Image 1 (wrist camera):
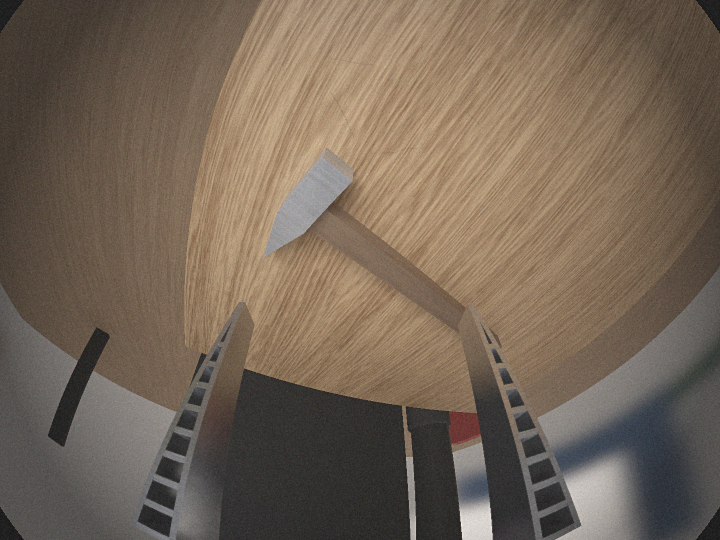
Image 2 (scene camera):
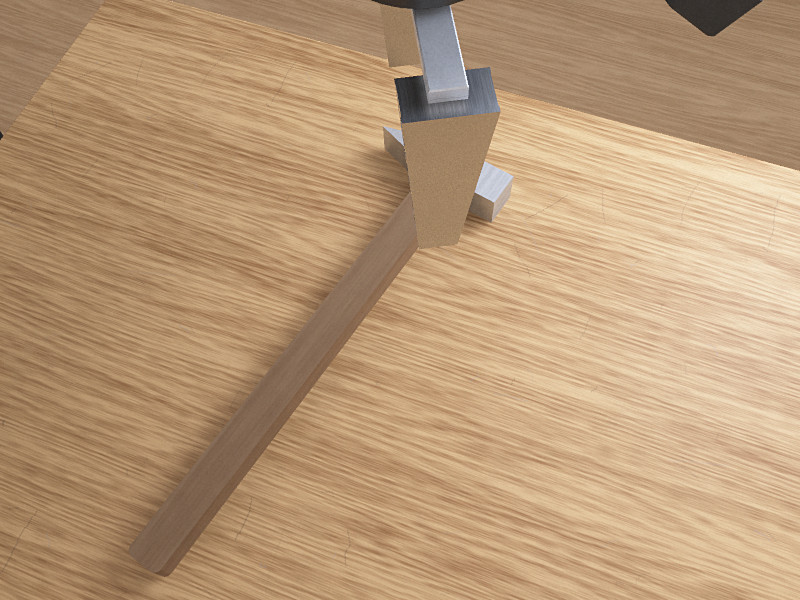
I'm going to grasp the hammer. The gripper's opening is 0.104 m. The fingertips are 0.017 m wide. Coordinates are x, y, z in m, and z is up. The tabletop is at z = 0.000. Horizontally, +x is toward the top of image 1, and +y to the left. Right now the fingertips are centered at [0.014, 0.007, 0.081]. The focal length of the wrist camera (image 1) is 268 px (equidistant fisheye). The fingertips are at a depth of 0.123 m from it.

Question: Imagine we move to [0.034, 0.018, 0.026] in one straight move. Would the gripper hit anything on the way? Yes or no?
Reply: No

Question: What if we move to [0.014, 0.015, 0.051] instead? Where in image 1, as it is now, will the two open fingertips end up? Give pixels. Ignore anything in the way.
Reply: [251, 272] and [434, 274]

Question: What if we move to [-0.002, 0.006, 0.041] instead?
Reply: [276, 282] and [441, 283]

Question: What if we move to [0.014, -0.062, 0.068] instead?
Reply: [389, 294] and [554, 291]

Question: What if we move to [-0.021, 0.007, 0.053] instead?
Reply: [277, 316] and [437, 317]

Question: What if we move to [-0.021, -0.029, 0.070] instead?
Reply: [330, 338] and [493, 333]

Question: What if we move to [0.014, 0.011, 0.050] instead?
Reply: [259, 272] and [442, 273]

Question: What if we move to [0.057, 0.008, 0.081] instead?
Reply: [217, 241] and [486, 243]
